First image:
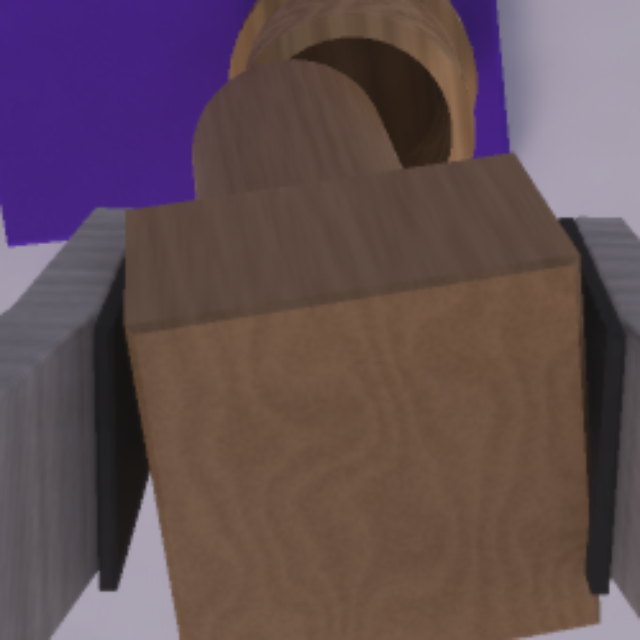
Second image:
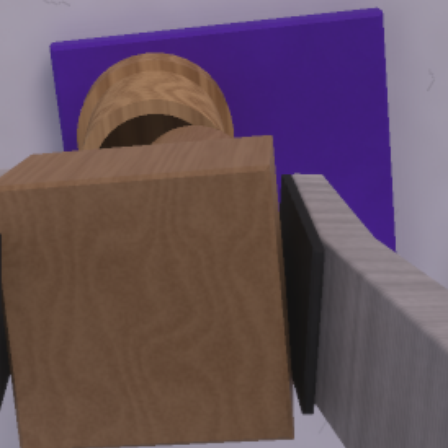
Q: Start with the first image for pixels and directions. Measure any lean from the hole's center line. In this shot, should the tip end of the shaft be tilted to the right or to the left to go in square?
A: It should be tilted to the right.
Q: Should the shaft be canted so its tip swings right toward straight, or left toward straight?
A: Right
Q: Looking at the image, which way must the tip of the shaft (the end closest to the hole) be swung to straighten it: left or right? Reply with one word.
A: right
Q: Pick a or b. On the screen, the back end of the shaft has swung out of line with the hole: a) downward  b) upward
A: a
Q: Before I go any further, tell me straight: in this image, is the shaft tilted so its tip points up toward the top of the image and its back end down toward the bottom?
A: Yes
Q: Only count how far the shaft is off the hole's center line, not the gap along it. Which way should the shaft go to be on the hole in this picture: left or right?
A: right
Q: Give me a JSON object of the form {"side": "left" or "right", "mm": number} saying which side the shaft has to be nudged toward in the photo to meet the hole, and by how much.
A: {"side": "right", "mm": 7}
